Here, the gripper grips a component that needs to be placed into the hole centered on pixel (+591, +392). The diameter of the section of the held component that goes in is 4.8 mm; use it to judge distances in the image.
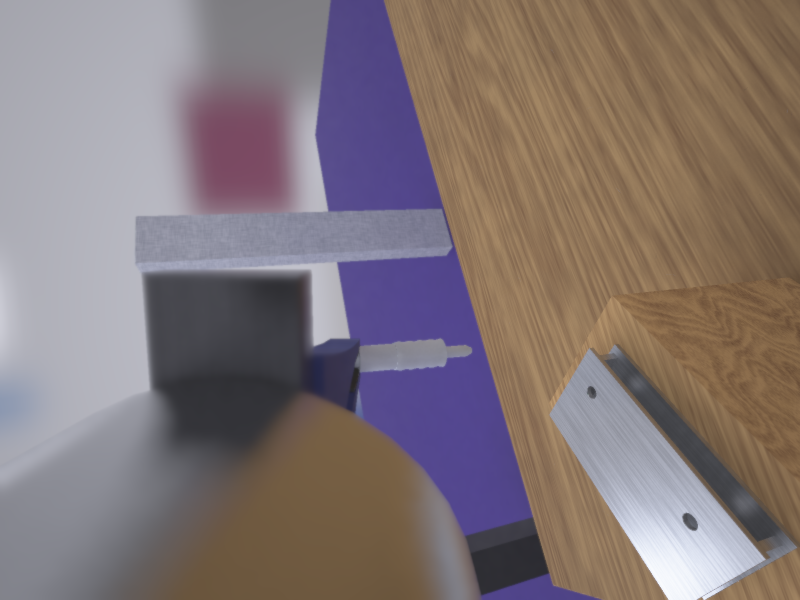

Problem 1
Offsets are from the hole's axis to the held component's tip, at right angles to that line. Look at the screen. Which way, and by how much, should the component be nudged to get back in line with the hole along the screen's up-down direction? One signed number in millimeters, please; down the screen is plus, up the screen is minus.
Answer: +25.9 mm
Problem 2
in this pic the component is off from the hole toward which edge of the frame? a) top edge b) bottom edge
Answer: a
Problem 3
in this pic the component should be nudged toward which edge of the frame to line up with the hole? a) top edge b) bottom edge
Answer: b
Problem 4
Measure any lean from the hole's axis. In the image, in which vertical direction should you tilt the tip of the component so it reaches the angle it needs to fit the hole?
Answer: Up
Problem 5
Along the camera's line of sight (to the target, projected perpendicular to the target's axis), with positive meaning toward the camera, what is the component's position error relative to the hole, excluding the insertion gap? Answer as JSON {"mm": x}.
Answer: {"mm": -8.7}
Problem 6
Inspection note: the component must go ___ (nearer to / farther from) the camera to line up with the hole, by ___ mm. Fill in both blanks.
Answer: Nearer to, 8.7 mm
